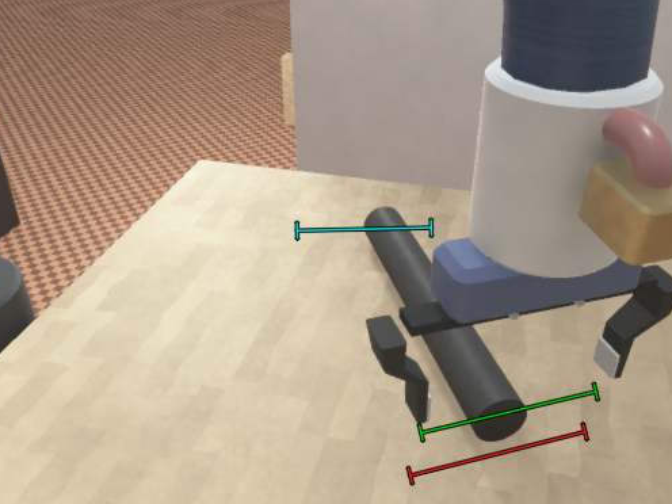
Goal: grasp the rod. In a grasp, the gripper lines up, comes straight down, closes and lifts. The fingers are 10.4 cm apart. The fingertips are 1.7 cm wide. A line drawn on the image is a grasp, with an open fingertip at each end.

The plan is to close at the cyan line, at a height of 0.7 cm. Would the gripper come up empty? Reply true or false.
true
